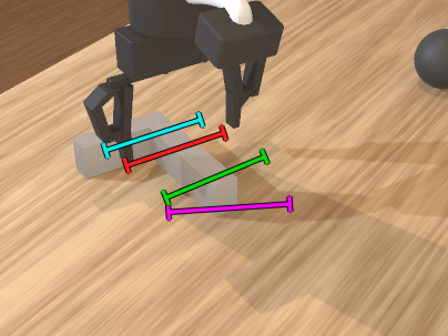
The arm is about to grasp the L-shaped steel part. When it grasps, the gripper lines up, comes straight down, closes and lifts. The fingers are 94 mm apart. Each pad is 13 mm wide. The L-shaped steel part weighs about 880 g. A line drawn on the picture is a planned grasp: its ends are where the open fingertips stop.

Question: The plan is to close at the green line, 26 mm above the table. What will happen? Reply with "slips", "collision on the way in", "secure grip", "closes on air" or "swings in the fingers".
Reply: swings in the fingers
